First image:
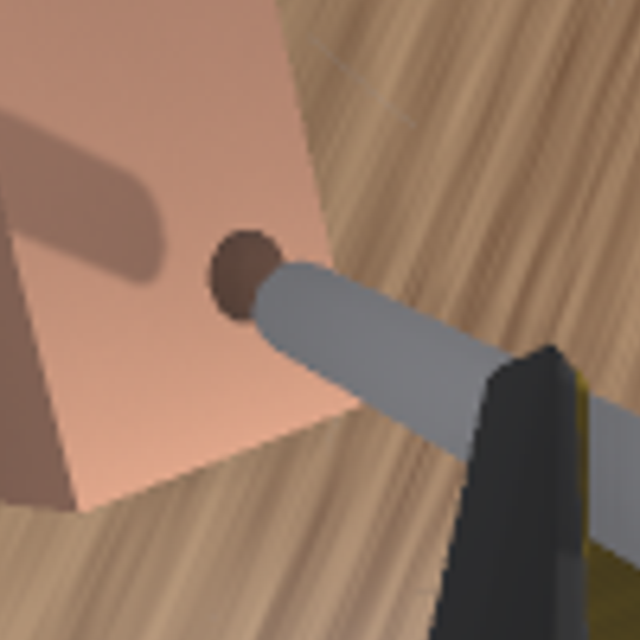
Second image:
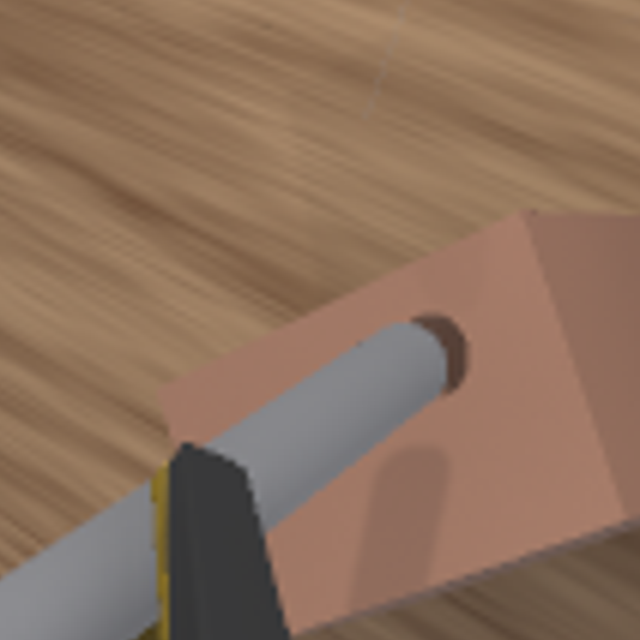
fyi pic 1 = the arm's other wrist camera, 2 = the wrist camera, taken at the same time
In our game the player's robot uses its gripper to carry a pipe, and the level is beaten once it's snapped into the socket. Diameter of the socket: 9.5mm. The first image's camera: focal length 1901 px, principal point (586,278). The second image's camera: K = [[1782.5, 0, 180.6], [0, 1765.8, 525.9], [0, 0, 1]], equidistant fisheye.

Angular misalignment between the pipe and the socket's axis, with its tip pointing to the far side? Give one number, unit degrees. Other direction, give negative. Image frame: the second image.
13
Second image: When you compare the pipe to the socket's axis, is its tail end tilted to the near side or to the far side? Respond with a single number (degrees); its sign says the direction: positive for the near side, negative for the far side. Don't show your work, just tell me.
13
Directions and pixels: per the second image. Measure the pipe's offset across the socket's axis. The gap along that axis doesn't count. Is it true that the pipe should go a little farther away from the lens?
Yes
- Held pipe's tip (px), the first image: (299,307)
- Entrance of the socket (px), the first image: (248,276)
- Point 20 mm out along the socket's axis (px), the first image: (373,272)
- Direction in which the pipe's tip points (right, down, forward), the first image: [-0.51, -0.19, 0.84]
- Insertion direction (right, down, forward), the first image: [-0.70, 0.02, 0.71]
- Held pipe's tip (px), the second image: (406,365)
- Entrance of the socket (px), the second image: (432,356)
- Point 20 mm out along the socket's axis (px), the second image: (318,366)
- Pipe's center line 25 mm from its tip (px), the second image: (308,436)
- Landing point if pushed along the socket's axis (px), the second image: (456,360)
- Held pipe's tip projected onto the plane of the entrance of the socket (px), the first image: (242,308)
